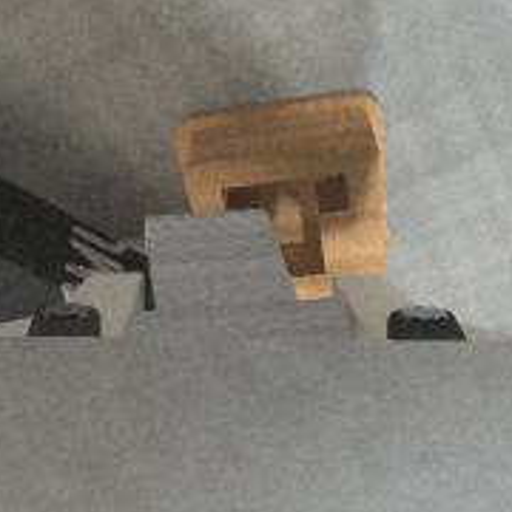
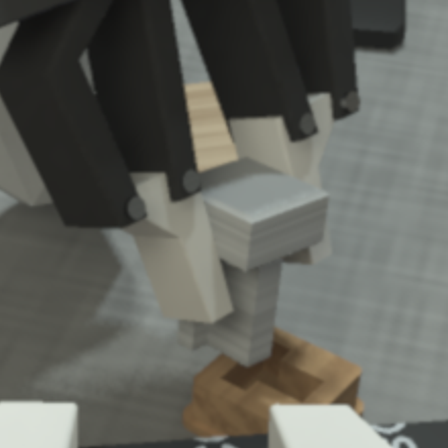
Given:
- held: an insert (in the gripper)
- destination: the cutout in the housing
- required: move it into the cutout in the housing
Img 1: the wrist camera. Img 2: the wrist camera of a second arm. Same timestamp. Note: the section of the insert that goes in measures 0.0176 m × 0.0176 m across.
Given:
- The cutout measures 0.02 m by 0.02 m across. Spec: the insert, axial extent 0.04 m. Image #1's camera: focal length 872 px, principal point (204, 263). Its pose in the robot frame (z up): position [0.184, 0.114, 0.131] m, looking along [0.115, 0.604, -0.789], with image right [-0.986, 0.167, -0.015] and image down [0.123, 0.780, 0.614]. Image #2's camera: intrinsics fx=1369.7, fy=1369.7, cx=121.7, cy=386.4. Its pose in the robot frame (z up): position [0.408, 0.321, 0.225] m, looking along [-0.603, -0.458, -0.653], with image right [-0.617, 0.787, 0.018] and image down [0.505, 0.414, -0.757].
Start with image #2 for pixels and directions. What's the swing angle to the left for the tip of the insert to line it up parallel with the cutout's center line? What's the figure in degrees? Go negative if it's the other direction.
-1
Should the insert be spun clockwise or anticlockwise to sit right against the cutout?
anticlockwise
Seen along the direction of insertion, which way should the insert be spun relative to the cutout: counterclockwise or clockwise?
It should be spun counterclockwise.
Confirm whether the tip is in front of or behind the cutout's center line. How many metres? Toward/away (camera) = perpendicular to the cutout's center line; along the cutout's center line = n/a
0.008 m in front
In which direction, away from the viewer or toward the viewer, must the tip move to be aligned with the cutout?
away
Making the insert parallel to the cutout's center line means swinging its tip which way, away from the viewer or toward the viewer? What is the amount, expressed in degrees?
9° away
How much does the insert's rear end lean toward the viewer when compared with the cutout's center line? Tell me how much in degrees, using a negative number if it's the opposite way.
-9
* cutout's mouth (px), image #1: (290, 230)
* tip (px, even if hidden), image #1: (205, 261)
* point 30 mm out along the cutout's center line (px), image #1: (303, 357)
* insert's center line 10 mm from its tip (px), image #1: (213, 299)
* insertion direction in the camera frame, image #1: [0.02, -0.61, 0.79]
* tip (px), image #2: (230, 347)
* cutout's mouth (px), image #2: (278, 374)
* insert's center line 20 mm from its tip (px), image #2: (239, 270)
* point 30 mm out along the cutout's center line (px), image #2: (290, 273)
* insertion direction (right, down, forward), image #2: [-0.02, 0.76, 0.65]
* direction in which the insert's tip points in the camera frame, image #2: [-0.06, 0.85, 0.53]
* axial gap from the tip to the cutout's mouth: 0.013 m
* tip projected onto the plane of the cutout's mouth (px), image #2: (226, 391)
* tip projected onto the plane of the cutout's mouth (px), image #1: (206, 211)
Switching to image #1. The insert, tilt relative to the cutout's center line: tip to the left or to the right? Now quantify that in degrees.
8° left
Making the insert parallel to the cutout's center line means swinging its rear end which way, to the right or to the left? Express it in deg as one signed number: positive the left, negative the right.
8
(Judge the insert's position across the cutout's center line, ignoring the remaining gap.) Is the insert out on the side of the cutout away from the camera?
No
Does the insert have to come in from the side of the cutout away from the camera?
No
